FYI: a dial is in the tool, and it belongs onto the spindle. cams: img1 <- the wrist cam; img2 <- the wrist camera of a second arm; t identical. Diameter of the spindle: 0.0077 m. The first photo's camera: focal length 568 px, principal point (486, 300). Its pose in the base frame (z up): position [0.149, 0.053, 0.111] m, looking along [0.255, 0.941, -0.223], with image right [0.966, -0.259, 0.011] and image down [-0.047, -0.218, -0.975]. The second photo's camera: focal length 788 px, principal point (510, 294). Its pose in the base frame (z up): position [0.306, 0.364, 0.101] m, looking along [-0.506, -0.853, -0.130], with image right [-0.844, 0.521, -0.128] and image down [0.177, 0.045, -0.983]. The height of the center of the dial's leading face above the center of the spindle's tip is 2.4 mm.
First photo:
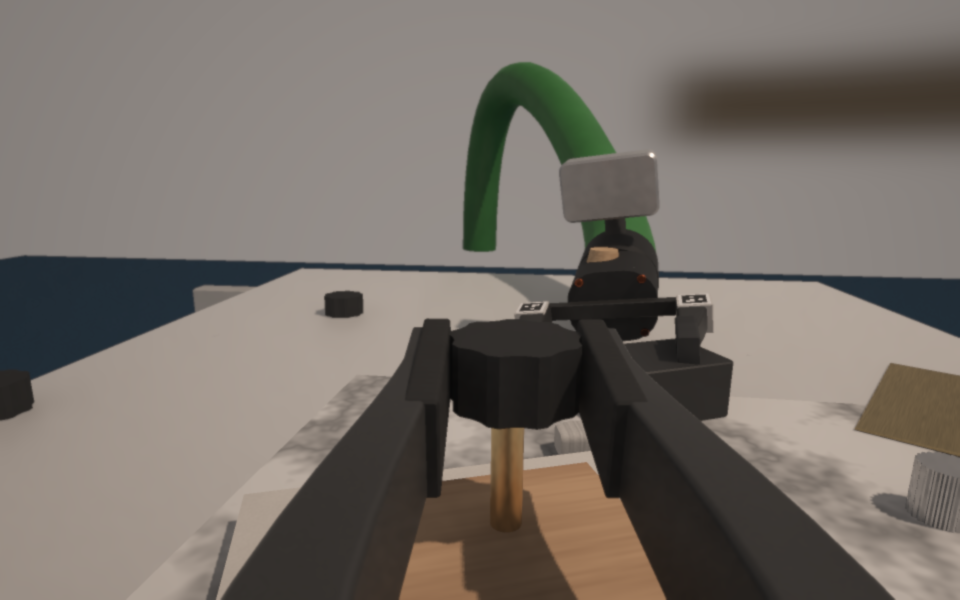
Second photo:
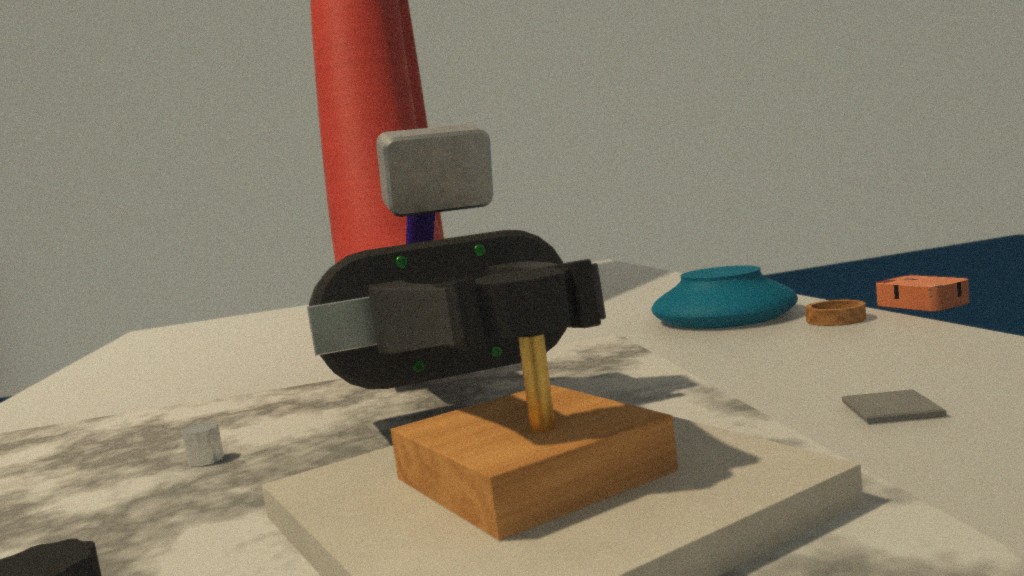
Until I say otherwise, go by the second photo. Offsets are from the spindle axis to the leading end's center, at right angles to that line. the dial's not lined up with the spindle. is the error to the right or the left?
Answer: to the left
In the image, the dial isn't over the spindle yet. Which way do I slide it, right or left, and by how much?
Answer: Right, 1.5 mm
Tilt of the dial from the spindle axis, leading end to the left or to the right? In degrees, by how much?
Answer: 0.0°
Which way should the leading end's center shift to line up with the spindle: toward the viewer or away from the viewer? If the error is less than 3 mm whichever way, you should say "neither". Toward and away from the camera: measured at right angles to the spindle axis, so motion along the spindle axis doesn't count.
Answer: neither
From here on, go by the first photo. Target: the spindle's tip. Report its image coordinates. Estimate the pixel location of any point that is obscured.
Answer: (508, 410)
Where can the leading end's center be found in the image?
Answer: (514, 401)
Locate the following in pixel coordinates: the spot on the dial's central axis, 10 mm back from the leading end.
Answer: (515, 359)
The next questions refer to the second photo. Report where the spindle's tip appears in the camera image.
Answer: (530, 334)
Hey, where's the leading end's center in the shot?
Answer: (524, 327)
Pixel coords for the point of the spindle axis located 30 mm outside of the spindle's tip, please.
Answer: (518, 234)
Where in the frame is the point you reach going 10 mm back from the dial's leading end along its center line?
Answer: (520, 293)
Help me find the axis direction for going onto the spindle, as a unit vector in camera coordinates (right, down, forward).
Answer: [0.13, 0.98, 0.13]
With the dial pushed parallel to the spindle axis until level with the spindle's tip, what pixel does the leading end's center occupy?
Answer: (525, 335)
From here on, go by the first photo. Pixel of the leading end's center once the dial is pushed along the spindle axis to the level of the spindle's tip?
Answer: (514, 411)
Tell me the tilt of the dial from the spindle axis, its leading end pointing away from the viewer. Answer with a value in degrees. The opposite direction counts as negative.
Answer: 0.0
